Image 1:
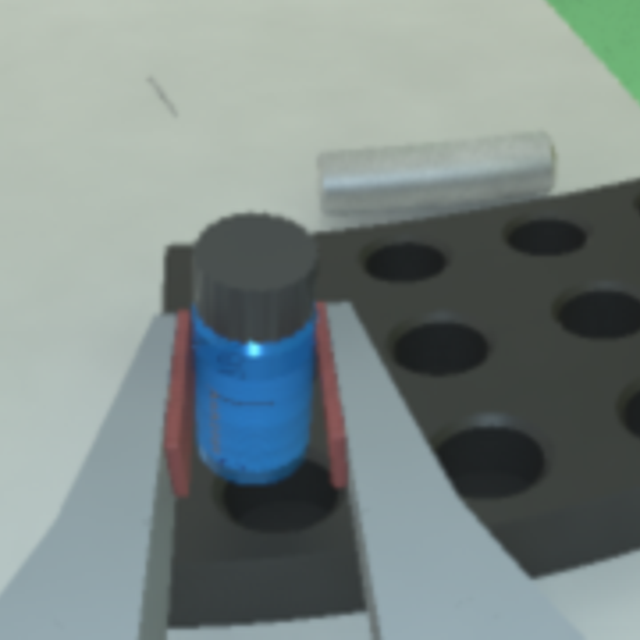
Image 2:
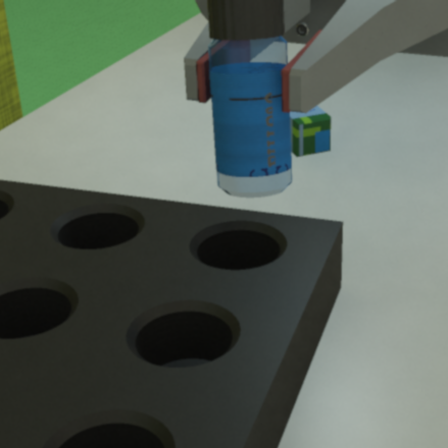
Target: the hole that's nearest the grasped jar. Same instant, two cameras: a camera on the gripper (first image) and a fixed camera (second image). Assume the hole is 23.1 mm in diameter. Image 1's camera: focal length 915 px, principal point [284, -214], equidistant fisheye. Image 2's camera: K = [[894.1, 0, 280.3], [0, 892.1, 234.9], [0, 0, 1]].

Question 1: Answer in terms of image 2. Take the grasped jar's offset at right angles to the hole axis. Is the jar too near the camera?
No
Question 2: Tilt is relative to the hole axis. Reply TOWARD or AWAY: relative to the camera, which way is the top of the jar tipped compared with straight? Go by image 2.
AWAY
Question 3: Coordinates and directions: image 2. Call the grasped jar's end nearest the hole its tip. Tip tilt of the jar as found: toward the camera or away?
As found, the tip is tilted 11° toward the camera.
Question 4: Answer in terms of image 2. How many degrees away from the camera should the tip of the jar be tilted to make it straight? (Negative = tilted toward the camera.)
11°
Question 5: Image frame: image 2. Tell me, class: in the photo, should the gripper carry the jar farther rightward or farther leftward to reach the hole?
It should carry it farther leftward.
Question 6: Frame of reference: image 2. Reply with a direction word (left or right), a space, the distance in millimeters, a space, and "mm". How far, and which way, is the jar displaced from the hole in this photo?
right 5 mm
